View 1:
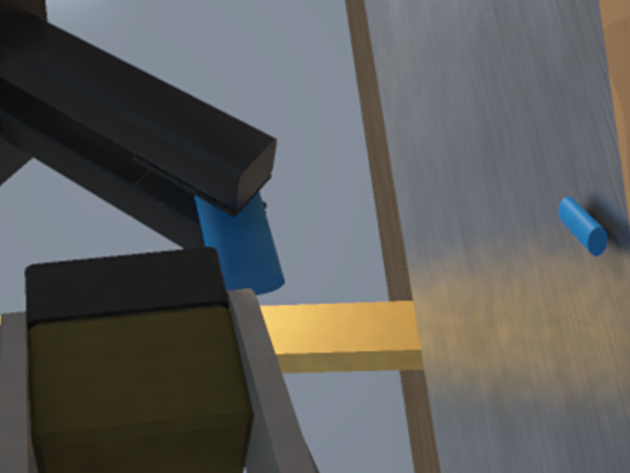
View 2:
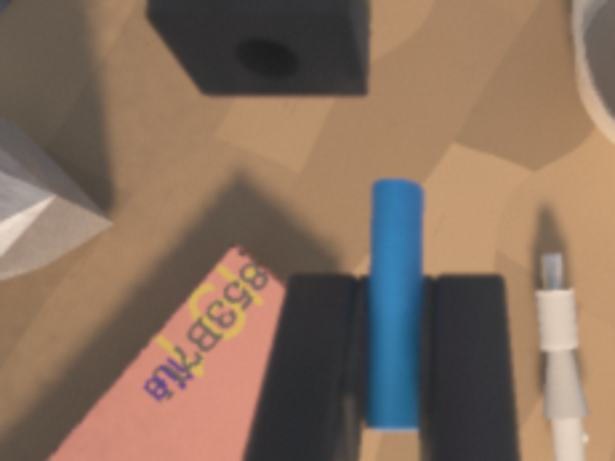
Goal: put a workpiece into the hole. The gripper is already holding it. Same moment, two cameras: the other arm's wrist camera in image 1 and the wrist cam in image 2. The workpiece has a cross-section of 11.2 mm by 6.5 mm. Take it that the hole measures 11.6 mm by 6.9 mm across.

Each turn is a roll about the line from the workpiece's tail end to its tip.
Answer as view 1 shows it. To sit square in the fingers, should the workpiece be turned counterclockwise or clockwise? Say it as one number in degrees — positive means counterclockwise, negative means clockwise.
6.1
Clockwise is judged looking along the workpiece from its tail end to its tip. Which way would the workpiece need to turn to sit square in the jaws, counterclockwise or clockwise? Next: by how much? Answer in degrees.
clockwise, 6.1 degrees
